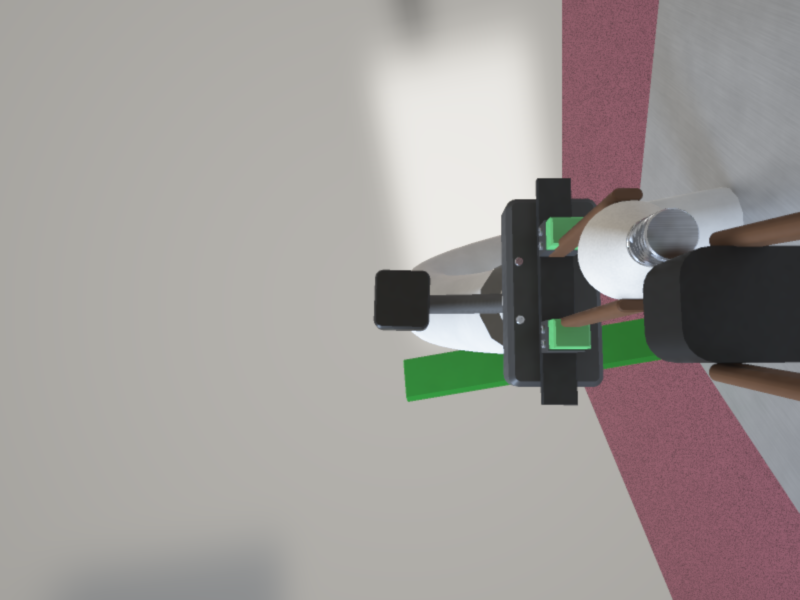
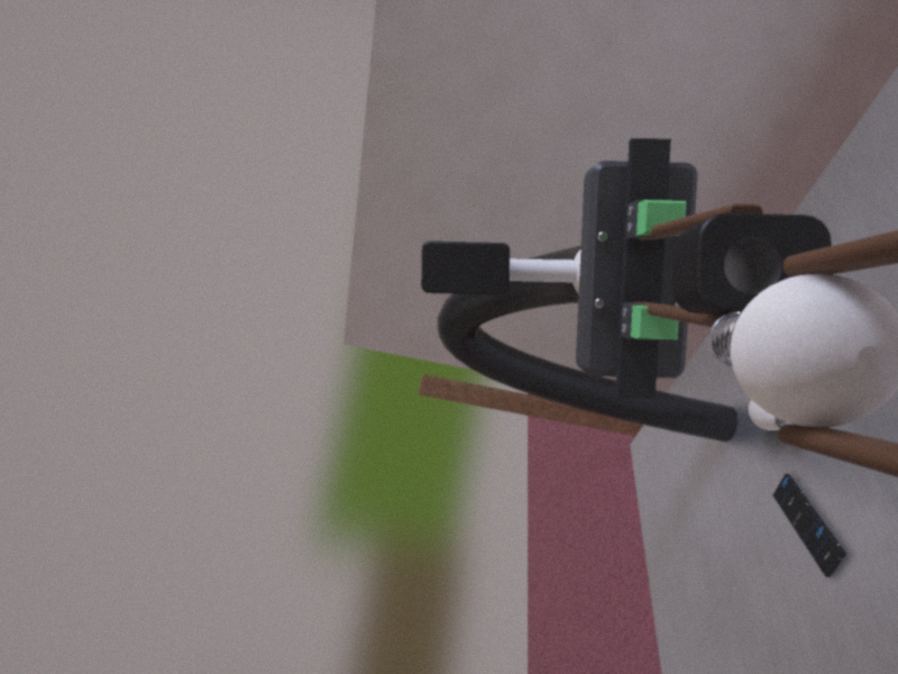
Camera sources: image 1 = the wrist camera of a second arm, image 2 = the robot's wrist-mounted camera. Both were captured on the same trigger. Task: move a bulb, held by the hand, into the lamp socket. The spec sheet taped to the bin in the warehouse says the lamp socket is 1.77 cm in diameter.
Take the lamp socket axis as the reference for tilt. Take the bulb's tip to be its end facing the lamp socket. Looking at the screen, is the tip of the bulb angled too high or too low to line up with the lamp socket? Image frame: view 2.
Too high
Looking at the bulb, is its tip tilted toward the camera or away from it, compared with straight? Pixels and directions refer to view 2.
toward
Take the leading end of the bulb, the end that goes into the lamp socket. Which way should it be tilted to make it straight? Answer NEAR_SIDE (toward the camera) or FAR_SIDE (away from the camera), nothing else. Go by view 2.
FAR_SIDE
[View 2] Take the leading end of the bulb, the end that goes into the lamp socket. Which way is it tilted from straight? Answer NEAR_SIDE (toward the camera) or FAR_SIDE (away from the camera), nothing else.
NEAR_SIDE
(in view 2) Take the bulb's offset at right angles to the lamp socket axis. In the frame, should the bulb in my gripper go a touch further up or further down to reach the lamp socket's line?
up
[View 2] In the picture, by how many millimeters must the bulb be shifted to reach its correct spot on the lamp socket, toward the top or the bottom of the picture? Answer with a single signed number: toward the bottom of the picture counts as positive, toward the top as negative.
-21.7 mm
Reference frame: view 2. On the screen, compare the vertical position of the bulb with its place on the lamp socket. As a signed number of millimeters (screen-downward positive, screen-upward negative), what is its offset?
+21.7 mm
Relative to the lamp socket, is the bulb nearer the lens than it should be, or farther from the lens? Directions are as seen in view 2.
Nearer
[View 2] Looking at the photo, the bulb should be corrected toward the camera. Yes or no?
No
